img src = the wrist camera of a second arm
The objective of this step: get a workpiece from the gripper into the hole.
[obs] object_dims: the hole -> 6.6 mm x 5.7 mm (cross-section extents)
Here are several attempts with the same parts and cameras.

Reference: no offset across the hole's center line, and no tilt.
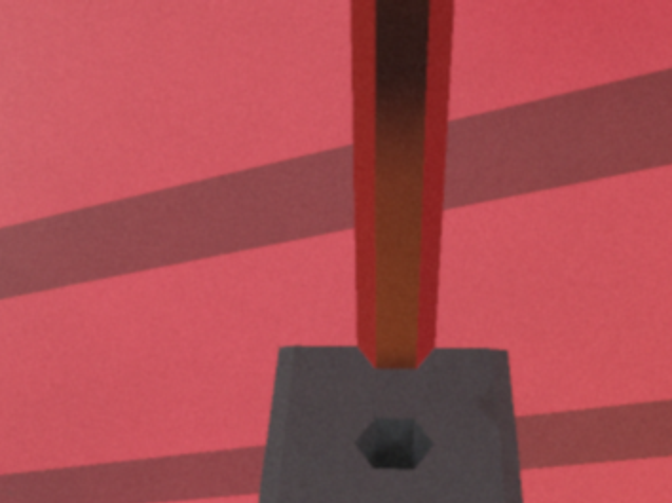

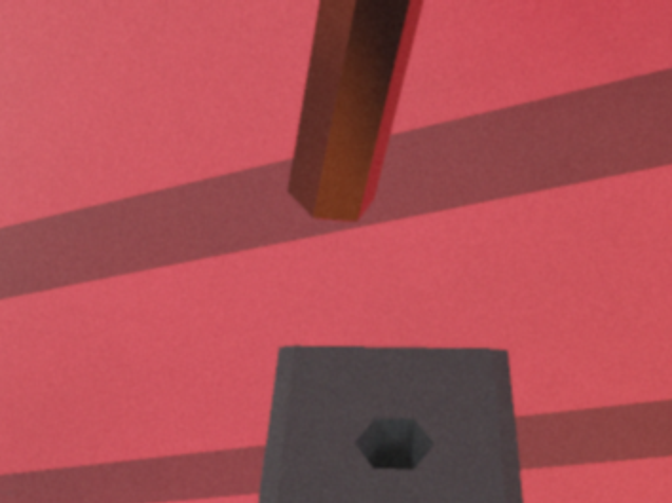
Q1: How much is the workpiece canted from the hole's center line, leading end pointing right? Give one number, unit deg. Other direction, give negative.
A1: -12
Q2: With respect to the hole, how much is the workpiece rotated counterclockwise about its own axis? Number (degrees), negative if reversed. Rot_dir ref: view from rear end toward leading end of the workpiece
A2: 9
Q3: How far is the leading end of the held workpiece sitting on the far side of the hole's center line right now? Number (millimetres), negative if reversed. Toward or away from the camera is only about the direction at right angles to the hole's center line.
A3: 1.0
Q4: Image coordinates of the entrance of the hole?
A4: (394,443)

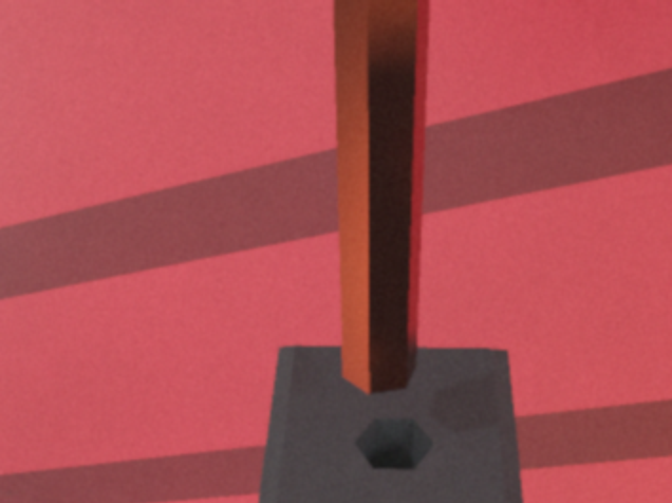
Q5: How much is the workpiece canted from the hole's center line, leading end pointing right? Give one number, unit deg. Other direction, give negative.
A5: 0
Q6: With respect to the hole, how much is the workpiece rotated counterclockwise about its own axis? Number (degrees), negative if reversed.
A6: 15
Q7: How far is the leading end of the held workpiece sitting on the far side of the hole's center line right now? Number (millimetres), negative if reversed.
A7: 0.7
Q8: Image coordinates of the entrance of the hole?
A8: (394,443)

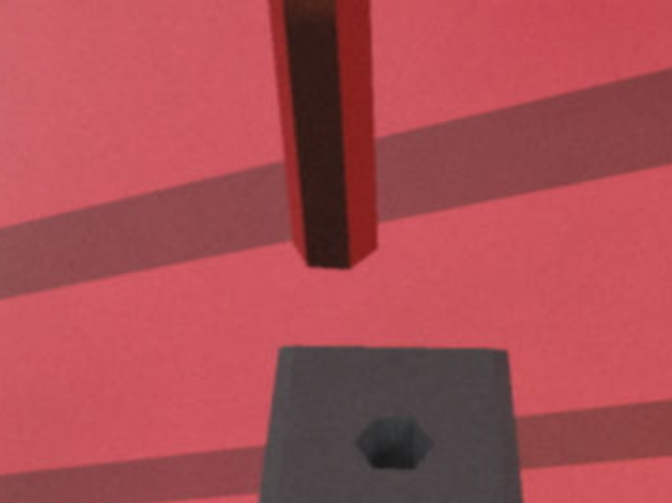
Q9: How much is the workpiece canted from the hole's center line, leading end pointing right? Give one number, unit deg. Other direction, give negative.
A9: 2
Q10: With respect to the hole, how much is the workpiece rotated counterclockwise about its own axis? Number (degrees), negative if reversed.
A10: -7
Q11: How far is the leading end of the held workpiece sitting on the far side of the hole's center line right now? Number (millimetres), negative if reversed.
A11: -0.2
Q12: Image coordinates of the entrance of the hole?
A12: (394,443)

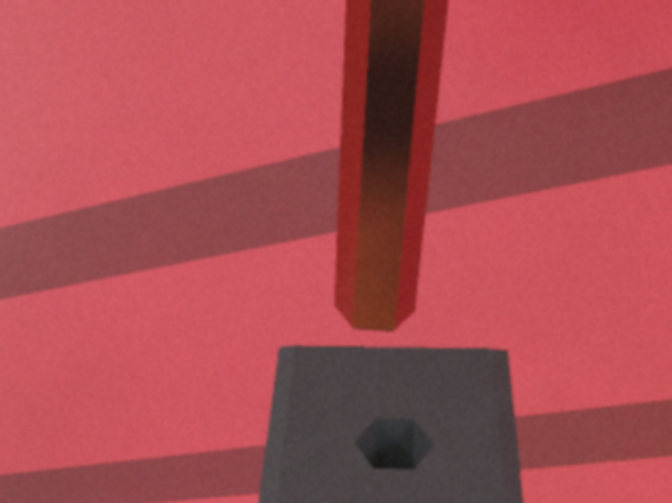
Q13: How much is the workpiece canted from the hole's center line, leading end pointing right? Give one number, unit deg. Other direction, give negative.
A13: -3
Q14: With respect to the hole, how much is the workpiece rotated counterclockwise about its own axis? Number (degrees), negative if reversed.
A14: -1
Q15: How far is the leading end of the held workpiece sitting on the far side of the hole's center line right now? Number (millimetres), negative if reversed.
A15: 0.1
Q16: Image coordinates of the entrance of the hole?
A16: (394,443)

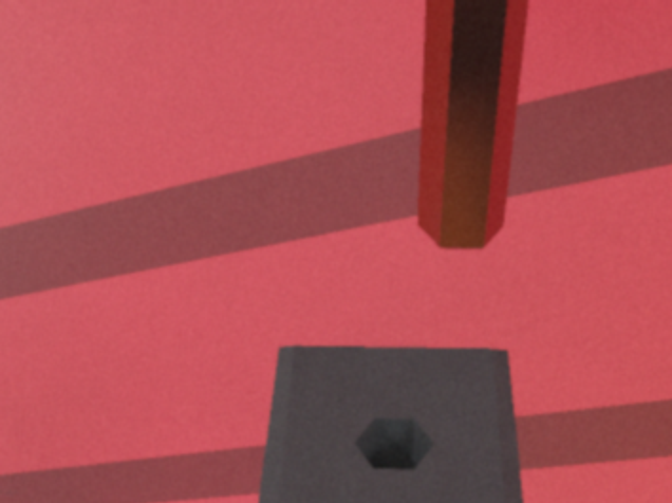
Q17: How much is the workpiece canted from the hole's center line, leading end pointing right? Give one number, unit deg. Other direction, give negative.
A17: 0
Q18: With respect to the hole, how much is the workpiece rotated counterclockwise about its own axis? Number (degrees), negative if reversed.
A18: 0
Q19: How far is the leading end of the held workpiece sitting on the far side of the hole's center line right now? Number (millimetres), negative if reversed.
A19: 1.1
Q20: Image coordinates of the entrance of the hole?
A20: (394,443)
